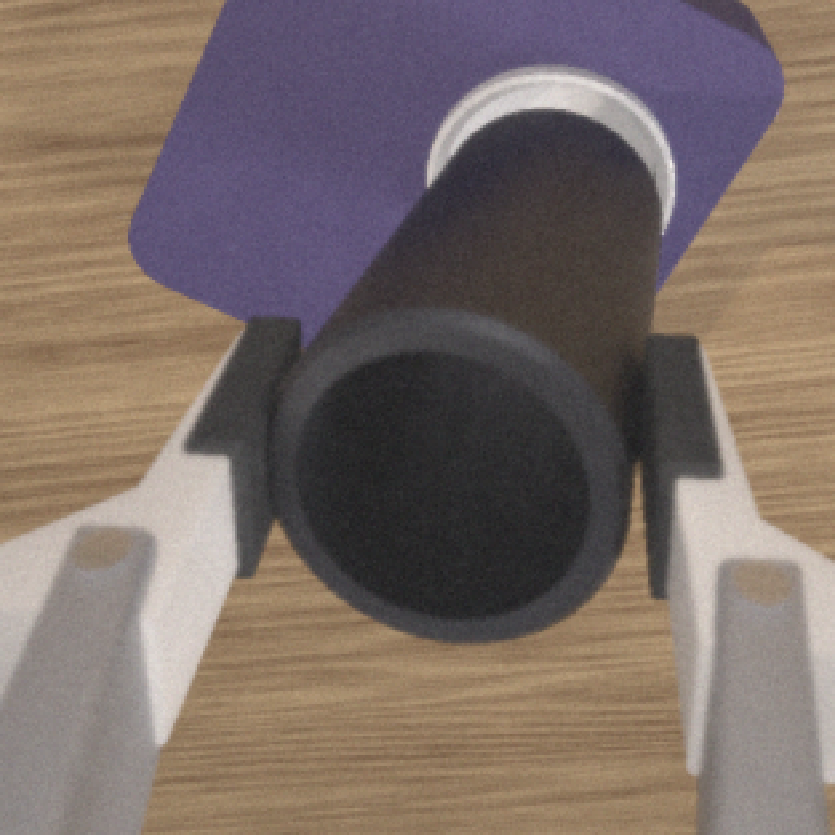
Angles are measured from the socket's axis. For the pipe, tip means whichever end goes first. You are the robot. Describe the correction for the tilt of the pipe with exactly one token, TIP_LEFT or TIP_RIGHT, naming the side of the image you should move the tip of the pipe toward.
TIP_LEFT
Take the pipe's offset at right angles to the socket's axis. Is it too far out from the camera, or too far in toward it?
Too far in toward the camera, 1.6 mm.
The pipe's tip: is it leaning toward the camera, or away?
away
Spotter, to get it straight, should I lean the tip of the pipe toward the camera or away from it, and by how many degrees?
Toward the camera, 7.3°
